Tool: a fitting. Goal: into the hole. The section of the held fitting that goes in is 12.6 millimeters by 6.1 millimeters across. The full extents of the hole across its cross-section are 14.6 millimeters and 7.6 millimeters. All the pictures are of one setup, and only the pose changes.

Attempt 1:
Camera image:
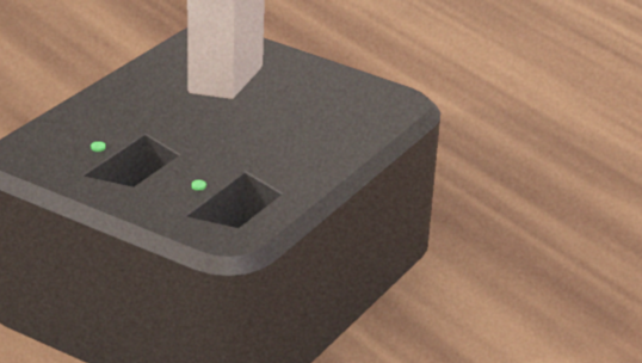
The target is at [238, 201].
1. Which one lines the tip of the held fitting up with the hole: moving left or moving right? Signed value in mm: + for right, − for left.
2

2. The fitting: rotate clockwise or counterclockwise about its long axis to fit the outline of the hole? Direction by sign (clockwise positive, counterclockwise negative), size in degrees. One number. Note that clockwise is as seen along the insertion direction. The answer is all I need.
9

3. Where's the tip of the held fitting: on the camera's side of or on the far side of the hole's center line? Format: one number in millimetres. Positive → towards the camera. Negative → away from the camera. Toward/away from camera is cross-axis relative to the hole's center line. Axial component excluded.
-7

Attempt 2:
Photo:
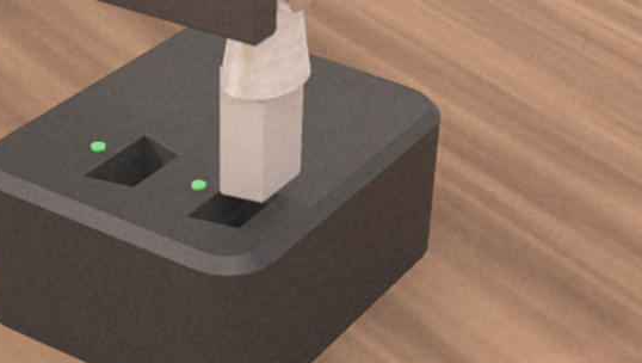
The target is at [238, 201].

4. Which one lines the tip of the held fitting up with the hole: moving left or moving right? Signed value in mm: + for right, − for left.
-4

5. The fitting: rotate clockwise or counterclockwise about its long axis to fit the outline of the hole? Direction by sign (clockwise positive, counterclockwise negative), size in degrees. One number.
0

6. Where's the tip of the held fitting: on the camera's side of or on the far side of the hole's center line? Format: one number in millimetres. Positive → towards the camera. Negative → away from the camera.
-1

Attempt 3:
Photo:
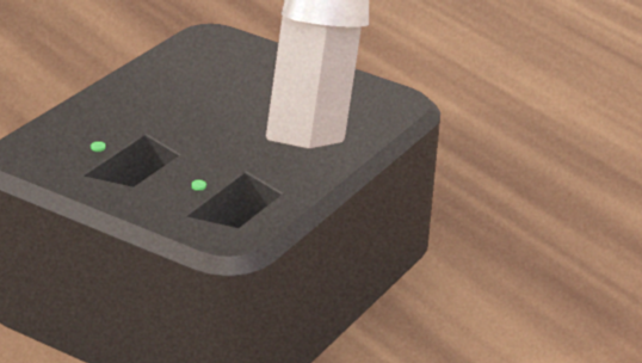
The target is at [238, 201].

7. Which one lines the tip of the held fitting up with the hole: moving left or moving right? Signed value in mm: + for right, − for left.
-10

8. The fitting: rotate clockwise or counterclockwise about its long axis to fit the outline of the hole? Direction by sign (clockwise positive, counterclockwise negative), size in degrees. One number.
0

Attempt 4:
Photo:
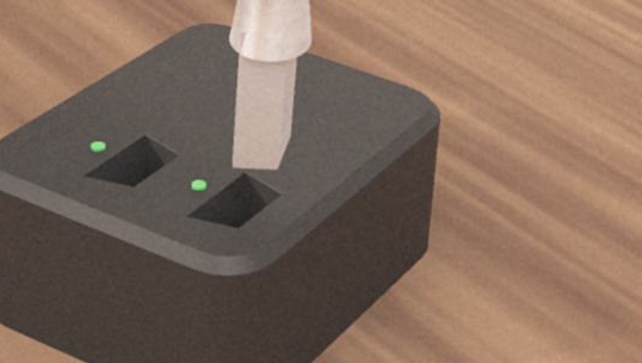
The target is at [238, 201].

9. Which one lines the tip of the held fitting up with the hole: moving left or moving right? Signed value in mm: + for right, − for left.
-3

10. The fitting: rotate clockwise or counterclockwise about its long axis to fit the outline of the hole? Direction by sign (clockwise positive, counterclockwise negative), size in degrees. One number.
23

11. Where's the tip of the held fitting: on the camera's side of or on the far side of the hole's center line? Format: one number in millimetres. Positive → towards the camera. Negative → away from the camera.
0

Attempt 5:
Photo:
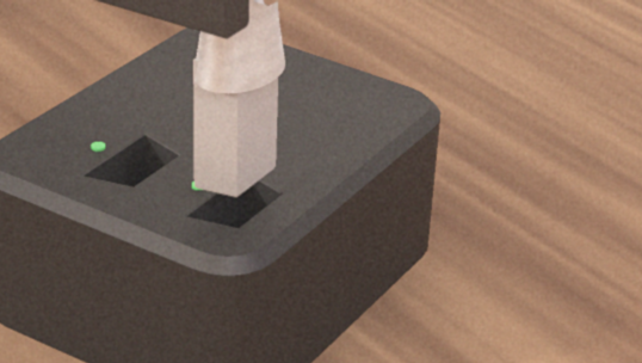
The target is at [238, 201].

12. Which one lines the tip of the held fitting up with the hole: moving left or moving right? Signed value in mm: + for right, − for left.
0

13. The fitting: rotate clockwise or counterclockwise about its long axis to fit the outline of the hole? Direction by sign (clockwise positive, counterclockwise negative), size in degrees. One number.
0

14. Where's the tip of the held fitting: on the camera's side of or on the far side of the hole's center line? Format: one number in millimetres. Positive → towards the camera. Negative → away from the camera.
0

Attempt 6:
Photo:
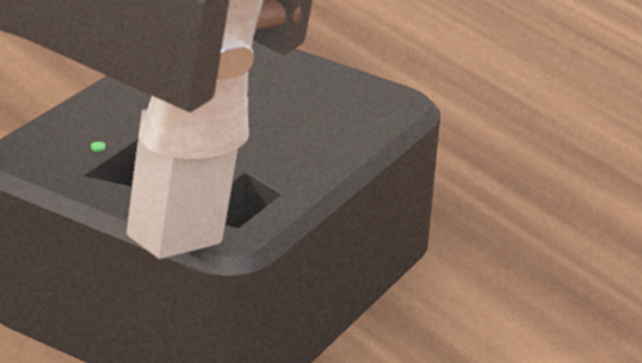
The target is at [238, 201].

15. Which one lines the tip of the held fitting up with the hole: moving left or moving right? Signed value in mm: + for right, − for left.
8

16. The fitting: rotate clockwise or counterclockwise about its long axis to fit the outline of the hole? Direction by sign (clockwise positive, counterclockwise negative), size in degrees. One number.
-23

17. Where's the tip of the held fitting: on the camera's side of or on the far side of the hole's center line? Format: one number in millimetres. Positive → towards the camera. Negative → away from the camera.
12

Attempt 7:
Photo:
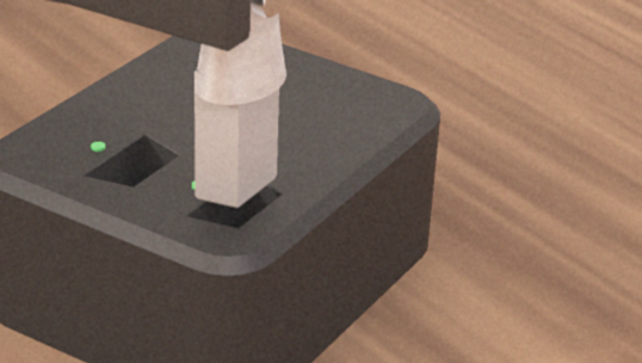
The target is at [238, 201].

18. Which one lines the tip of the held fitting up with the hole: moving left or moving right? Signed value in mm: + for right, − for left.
0

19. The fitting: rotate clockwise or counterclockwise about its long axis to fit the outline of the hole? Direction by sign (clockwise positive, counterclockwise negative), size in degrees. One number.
0

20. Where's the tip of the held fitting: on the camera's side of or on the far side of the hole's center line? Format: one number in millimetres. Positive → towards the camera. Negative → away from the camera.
0

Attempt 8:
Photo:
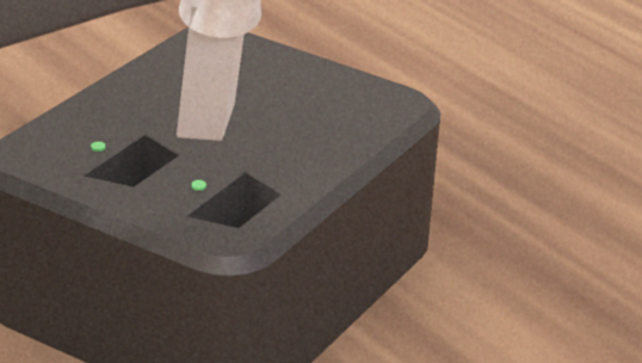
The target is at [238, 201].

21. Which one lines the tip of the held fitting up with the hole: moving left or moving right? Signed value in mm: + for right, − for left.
4

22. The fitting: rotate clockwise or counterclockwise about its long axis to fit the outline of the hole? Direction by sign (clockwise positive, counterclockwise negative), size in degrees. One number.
25

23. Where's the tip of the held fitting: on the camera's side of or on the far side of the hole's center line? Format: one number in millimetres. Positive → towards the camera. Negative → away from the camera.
-3
